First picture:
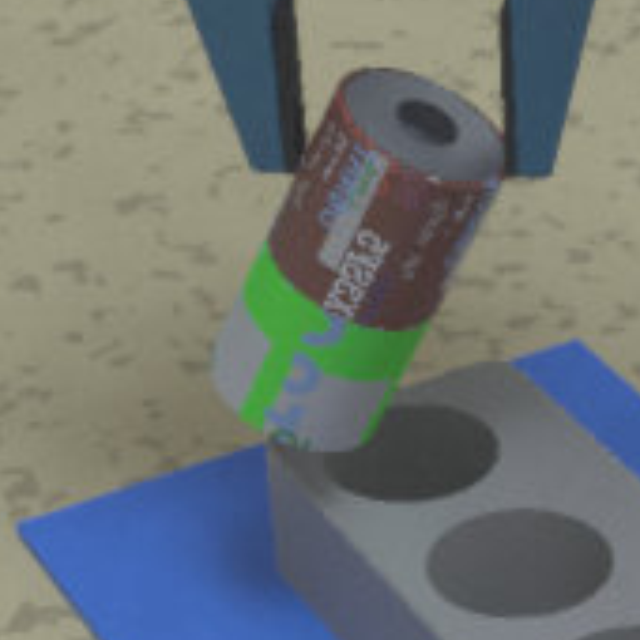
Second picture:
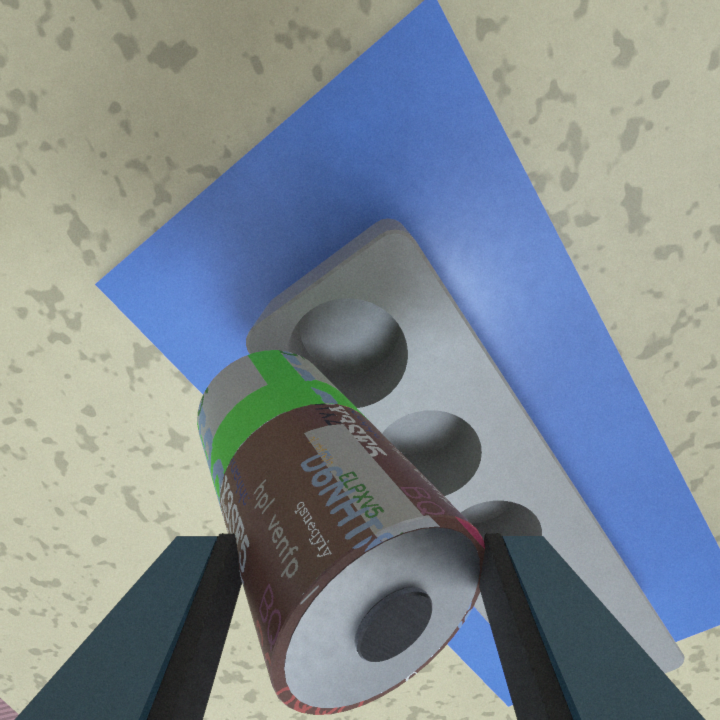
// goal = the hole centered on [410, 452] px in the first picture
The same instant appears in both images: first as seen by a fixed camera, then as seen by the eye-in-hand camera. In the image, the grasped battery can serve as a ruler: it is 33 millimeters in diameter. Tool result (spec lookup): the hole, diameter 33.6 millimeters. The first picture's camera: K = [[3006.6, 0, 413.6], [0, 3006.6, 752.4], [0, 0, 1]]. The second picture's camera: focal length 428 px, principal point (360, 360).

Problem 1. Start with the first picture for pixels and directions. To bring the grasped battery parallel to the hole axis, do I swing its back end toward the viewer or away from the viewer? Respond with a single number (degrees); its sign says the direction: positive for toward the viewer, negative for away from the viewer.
-5.7
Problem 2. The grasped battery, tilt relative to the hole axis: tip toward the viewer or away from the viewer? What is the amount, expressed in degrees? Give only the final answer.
away, 5.7°
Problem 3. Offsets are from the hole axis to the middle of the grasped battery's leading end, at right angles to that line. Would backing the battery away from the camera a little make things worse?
No
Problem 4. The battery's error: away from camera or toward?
Toward the camera.
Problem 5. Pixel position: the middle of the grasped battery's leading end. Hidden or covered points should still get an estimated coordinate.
(292, 391)
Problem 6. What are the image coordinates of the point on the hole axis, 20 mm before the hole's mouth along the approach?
(404, 361)
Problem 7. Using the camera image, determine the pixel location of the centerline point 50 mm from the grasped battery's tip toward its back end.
(400, 176)
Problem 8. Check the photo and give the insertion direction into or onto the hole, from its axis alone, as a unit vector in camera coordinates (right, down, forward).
[0.05, 0.77, 0.63]
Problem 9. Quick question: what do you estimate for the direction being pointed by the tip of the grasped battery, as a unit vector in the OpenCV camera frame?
[-0.40, 0.67, 0.63]
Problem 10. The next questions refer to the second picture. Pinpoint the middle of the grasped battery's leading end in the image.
(266, 411)
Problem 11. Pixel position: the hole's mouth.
(347, 356)
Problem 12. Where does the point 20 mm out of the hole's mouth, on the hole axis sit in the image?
(345, 389)
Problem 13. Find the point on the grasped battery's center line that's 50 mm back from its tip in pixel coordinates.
(355, 559)
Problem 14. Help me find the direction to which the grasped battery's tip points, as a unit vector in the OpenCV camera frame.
[-0.45, -0.36, 0.82]
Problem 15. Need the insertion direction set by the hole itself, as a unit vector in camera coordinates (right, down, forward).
[0.00, -0.40, 0.92]
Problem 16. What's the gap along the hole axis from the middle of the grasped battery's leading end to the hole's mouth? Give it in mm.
17 mm
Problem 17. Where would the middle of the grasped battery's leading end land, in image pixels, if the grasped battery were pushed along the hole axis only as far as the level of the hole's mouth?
(278, 380)
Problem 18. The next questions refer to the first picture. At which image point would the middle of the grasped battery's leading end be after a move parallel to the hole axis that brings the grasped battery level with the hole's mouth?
(299, 471)
